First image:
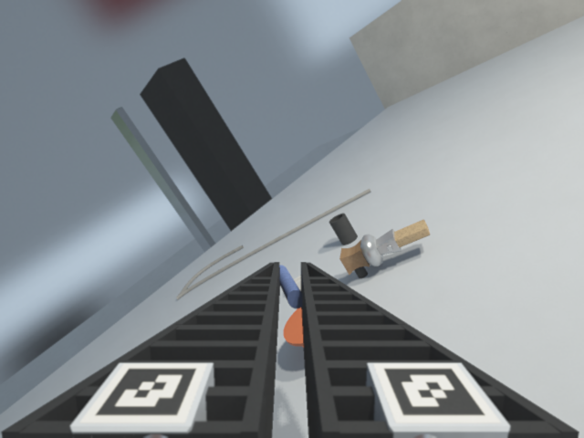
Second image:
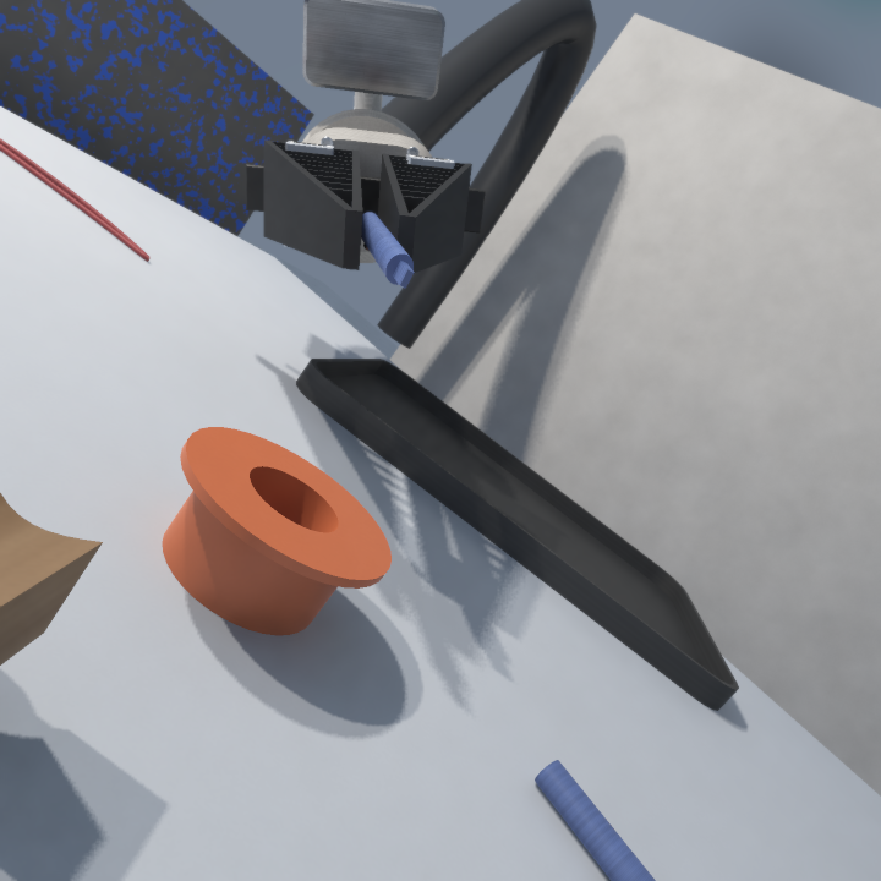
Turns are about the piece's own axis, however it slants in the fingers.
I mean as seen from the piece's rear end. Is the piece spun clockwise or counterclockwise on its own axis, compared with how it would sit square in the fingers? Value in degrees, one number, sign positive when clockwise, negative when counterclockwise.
-23
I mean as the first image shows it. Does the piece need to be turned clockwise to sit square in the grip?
yes
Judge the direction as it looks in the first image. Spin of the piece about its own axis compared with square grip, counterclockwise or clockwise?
counterclockwise
